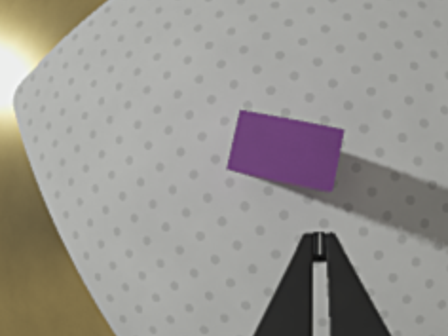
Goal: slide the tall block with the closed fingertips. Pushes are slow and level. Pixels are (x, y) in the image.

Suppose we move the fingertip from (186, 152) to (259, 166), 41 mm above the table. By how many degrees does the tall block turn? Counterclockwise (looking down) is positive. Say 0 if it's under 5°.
28
